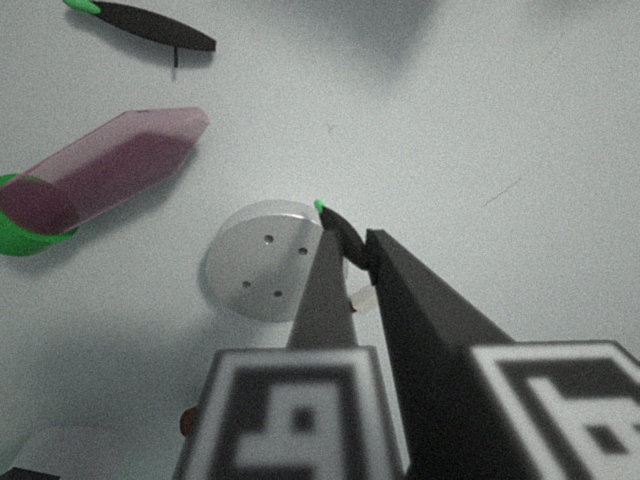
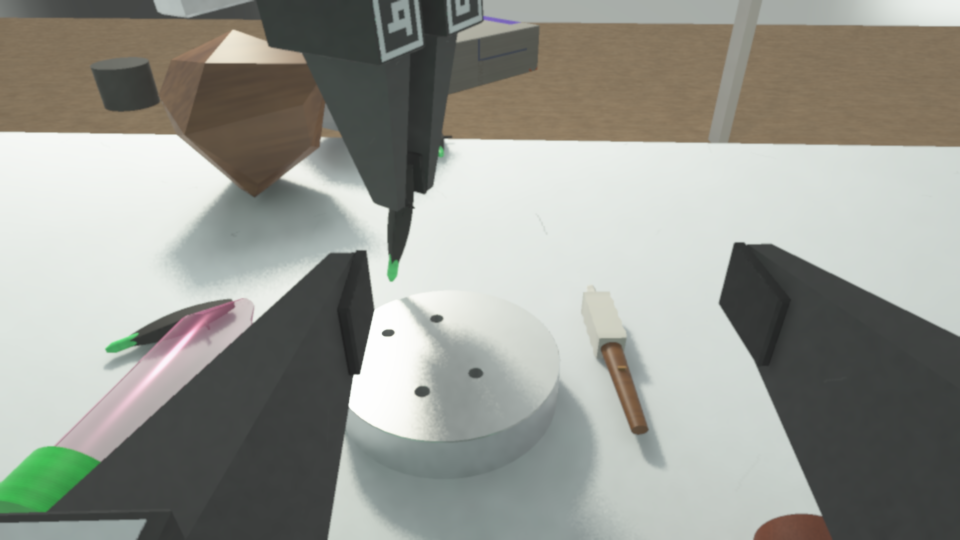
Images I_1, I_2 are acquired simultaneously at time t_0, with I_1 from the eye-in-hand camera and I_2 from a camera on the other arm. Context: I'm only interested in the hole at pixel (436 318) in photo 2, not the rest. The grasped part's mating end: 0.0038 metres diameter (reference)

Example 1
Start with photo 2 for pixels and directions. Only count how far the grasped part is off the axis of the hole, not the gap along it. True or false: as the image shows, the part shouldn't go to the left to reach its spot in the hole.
True

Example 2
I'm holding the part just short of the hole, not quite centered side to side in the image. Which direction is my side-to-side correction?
Rightward.

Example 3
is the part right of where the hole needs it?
no

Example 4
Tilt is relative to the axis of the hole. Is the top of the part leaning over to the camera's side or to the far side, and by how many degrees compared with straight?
To the far side, 9.1 degrees.

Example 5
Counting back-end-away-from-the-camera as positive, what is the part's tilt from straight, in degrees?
9.1 degrees

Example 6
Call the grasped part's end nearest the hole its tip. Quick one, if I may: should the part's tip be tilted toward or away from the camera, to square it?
Away

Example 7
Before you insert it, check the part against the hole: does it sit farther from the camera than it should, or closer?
Farther

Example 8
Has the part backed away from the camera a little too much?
Yes

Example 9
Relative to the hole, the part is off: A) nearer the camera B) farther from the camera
B

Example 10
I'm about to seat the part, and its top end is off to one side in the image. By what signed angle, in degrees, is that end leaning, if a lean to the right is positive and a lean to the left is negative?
11.6°

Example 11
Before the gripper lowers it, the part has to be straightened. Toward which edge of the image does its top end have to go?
Left

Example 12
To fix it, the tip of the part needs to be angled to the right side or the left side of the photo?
It needs to be angled to the right side.
